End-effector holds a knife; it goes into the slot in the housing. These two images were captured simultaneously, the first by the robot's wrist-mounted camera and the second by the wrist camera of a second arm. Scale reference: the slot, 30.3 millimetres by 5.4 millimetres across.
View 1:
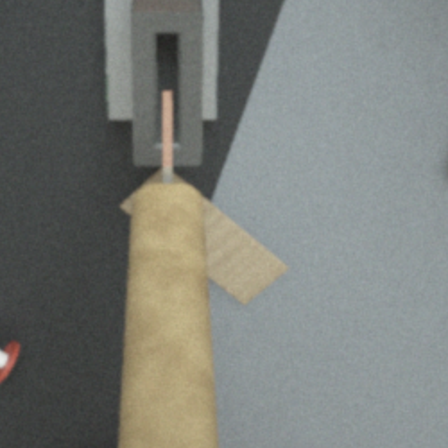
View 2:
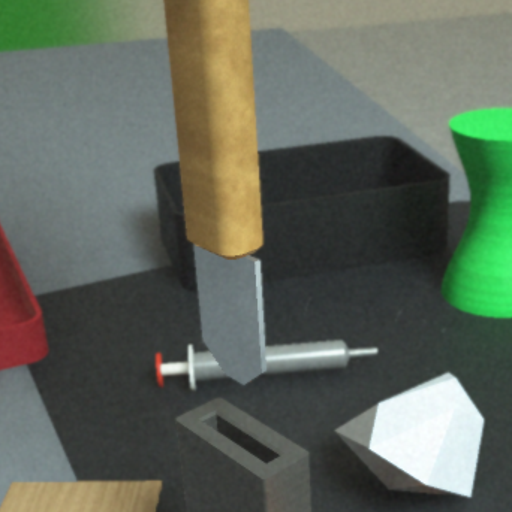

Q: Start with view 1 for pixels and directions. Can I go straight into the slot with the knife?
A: Yes. It's lined up and straight, so slide it straight in.
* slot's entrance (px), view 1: (167, 91)
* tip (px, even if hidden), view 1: (167, 128)
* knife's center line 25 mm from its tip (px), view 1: (167, 183)
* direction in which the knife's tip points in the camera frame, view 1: [-0.01, -0.45, 0.89]
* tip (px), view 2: (235, 379)
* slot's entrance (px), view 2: (240, 435)
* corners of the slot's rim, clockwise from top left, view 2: (202, 418), (215, 411), (280, 453), (266, 461)
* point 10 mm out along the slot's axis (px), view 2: (237, 407)
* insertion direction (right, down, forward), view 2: [0.05, 0.89, 0.46]
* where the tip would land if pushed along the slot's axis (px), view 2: (240, 435)
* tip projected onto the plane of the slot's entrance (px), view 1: (167, 91)
